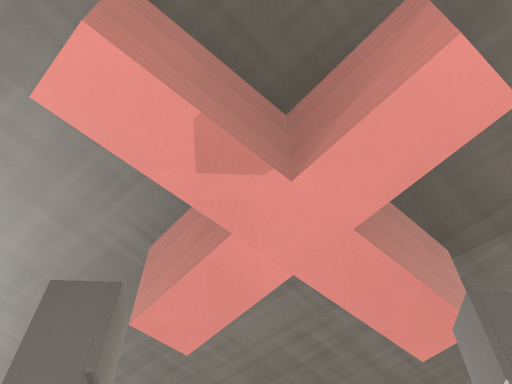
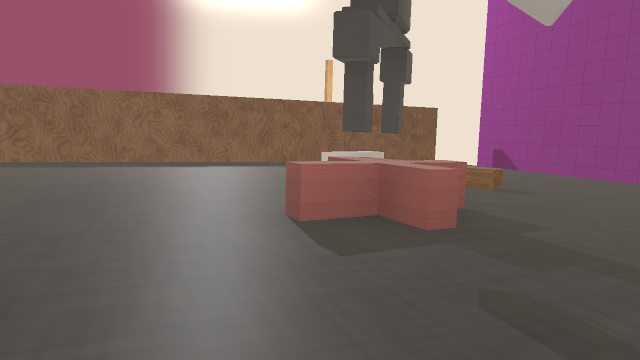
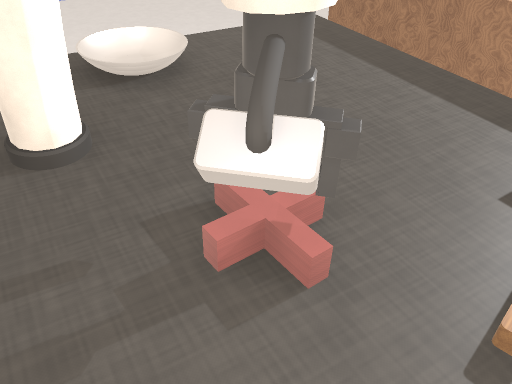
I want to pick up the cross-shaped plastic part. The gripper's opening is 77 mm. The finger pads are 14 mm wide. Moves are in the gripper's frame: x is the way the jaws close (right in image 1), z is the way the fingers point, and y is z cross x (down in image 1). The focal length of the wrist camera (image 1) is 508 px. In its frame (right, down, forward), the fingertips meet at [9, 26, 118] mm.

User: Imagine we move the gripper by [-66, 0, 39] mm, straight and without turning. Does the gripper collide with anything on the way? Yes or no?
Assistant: Yes

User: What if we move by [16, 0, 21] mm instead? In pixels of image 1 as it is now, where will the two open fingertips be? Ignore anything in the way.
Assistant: [204, 243] and [495, 250]

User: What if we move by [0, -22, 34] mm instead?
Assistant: [144, 143] and [440, 152]

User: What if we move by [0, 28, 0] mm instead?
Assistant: [139, 373] and [431, 380]
